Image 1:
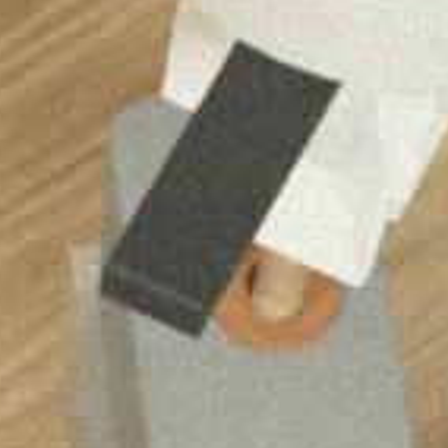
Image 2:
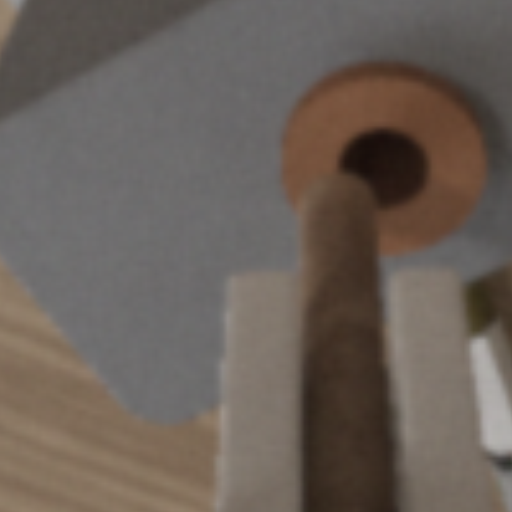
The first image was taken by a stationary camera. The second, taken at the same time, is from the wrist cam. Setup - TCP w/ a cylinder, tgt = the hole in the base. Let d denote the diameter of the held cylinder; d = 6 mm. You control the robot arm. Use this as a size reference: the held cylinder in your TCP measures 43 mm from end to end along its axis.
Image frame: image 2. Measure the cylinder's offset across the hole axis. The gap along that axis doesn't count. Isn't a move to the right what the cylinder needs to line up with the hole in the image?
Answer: Yes
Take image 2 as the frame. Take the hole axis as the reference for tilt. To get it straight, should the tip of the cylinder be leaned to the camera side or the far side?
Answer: Lean it 2° to the far side.
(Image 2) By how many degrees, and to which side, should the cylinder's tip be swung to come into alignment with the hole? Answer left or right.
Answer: 3 degrees, right
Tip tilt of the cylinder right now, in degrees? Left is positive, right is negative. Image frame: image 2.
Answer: +3°
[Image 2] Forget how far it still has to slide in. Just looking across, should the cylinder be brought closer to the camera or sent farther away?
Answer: closer
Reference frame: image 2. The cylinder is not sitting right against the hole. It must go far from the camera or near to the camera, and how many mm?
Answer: Near to the camera, by 1.8 mm.
